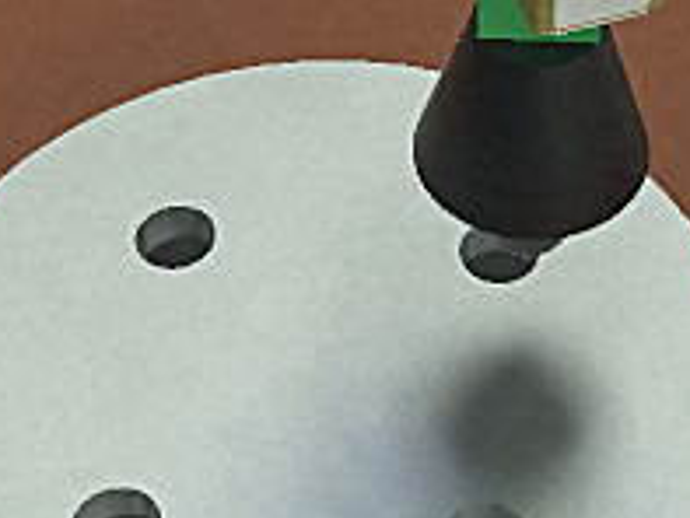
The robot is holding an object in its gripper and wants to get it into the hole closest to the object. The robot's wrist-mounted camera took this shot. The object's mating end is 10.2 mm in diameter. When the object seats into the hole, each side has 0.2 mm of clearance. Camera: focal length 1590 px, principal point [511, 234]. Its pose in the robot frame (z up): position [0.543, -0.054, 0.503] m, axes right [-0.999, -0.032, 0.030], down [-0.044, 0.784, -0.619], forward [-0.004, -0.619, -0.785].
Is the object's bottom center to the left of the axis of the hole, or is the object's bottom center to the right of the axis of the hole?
right

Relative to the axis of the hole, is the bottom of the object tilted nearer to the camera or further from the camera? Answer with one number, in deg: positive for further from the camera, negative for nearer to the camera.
0

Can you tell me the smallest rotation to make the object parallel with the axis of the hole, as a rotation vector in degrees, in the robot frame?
[0, 0, 0]

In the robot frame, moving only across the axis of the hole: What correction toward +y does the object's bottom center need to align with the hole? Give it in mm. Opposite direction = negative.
-7.5

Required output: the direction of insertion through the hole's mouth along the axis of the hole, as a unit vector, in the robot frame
[0.00, 0.00, -1.00]

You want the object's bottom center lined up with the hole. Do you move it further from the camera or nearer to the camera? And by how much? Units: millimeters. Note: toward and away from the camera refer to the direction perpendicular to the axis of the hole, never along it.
further, 7.5 mm

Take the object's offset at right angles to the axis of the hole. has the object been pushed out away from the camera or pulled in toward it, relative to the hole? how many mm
pulled in toward the camera, 7.5 mm
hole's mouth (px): [499, 251]
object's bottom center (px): [526, 224]
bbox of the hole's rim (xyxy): [459, 220, 539, 283]
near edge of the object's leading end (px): [525, 256]
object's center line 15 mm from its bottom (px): [531, 142]
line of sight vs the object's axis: 39°
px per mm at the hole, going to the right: 7.6
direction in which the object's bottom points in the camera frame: [-0.03, 0.62, 0.79]
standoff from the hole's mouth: 15.2 mm
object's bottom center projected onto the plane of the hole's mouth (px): [522, 298]
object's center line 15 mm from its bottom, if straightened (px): [531, 142]
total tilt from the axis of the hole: 0°
